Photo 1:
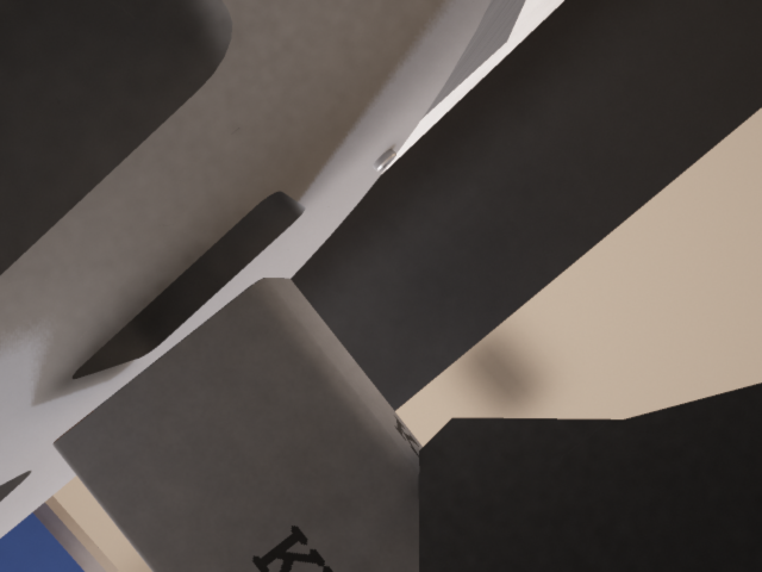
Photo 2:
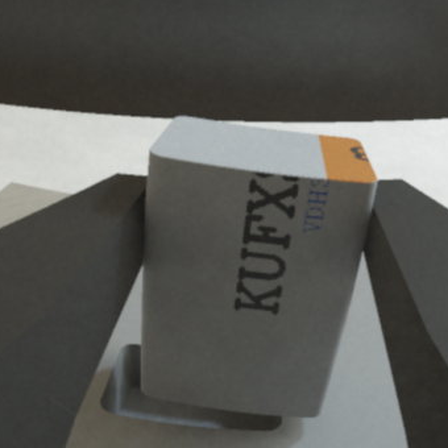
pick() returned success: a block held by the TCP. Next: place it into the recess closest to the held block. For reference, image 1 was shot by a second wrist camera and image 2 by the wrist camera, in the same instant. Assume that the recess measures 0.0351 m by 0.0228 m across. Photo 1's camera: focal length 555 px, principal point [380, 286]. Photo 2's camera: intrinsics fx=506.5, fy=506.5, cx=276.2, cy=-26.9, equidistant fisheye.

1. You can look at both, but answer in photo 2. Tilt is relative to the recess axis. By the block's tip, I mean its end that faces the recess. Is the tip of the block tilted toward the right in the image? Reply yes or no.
no
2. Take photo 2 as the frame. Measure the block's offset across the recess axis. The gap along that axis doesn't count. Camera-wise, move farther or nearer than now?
Farther
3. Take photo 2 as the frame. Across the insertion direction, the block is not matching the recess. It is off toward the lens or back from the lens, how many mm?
Toward the lens, 0.9 mm.
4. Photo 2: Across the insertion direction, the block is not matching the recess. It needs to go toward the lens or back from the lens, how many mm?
Back from the lens, 0.9 mm.
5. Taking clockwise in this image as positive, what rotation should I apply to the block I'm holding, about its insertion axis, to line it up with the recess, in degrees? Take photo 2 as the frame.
-2°
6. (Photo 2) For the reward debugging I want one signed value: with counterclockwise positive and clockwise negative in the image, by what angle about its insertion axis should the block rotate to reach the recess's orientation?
2°
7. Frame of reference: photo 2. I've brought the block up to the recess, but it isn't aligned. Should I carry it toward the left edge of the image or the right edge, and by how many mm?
The left edge, 8.0 mm
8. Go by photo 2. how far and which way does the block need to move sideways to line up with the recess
8.0 mm left
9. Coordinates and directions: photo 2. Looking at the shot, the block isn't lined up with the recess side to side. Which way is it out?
Right
